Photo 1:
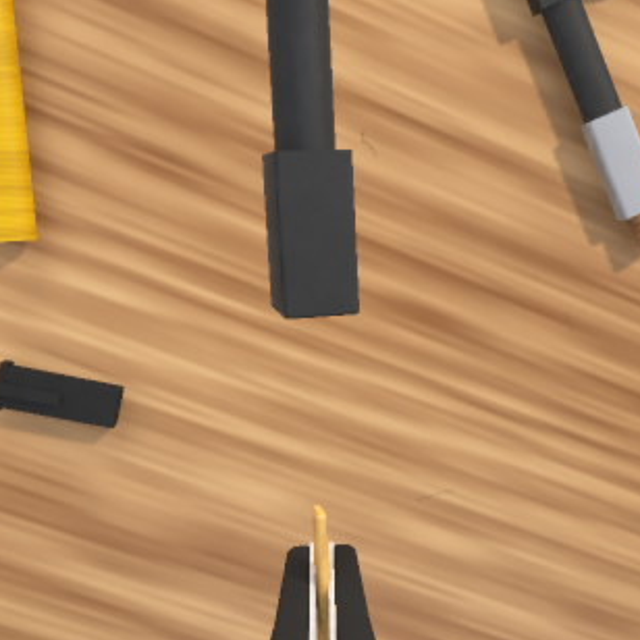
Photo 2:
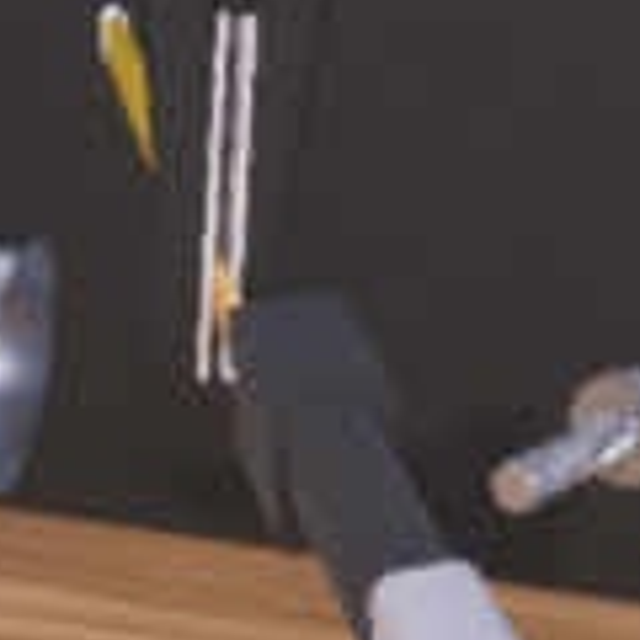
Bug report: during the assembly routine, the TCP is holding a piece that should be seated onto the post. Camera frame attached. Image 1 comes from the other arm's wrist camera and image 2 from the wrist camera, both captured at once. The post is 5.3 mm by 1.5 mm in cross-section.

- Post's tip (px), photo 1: [318, 509]
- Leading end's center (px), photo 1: [313, 310]
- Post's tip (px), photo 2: [237, 328]
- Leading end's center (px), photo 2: [289, 371]
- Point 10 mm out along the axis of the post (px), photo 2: [253, 368]
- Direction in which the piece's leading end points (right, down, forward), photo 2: [-0.38, -0.30, 0.88]
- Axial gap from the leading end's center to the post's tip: 29 mm
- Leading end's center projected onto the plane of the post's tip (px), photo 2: [236, 253]
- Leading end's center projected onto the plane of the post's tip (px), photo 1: [324, 527]
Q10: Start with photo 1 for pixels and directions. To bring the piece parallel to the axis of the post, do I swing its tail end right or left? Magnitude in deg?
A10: 0°
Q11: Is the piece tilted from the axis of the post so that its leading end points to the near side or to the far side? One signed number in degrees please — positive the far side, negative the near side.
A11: 1
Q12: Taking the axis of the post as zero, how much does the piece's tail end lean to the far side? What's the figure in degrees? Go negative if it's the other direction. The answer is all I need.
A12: -1
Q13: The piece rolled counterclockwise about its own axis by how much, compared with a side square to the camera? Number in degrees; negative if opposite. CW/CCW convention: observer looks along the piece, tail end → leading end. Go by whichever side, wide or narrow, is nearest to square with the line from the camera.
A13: 9
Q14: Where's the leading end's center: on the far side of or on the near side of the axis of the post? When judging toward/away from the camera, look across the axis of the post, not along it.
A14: Near side
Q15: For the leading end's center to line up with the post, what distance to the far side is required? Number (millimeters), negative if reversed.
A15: 8
